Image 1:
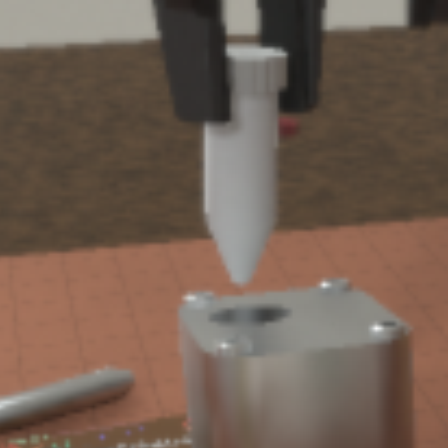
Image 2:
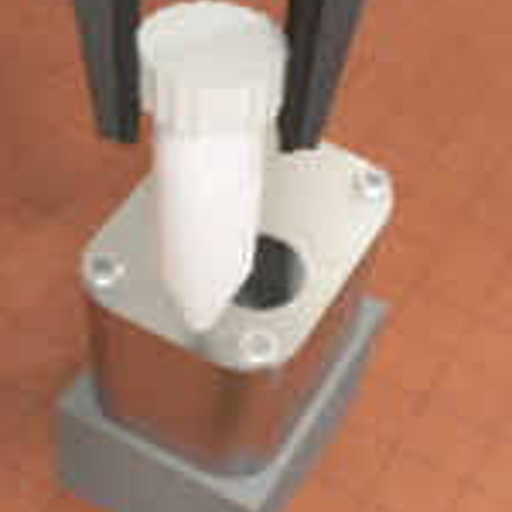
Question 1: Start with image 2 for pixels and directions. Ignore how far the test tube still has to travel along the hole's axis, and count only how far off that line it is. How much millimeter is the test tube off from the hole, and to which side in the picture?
8.5 mm to the left
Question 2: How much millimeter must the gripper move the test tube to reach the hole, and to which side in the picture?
8.5 mm to the right
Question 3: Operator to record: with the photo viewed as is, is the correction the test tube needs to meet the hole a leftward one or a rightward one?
Rightward
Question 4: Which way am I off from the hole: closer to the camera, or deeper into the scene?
Closer to the camera.
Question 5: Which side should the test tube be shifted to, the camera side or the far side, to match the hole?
The far side, 14.7 mm.
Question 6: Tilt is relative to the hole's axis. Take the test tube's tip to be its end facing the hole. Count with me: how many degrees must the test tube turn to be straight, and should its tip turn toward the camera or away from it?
7 degrees, away from the camera.
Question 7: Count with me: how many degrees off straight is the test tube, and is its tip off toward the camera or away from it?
7 degrees, toward the camera.
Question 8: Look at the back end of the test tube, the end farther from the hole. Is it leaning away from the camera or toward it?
Away
